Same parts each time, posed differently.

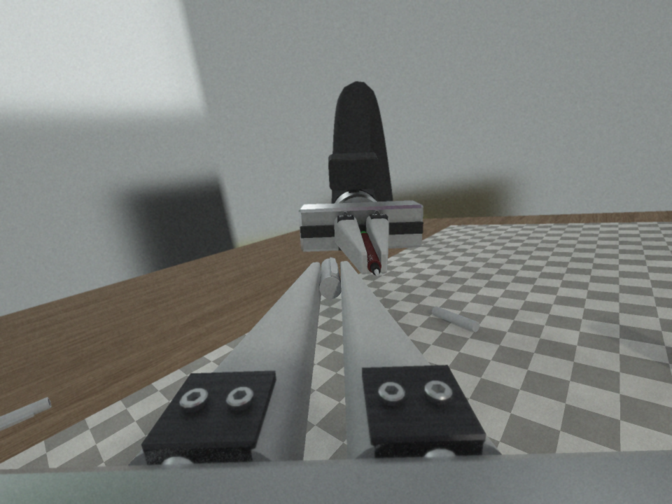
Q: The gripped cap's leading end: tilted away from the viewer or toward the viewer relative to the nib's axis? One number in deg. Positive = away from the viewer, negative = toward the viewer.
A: 8

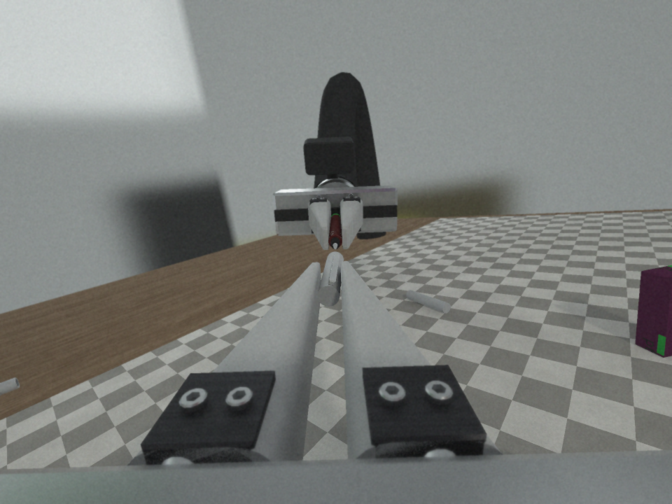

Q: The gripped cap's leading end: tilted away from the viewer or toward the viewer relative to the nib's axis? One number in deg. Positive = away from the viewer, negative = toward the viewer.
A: -1
